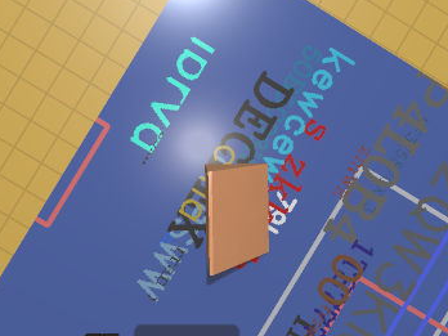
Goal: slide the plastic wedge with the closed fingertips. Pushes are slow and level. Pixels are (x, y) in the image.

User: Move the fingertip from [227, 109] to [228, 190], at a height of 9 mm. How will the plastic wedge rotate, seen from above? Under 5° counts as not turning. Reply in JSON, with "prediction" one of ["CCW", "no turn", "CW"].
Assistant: {"prediction": "no turn"}
